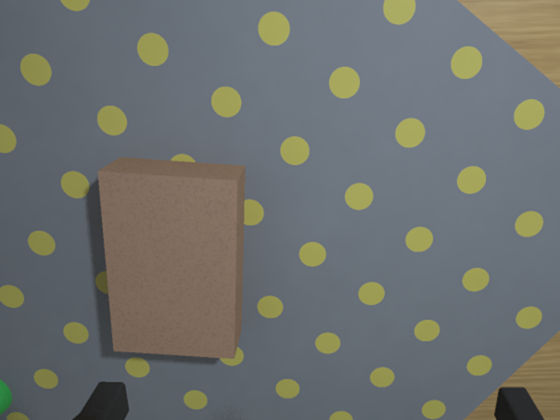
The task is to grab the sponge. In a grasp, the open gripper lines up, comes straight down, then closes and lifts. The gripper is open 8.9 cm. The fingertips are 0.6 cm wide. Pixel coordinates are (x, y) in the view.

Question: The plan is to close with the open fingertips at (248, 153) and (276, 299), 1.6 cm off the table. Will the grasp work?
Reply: No
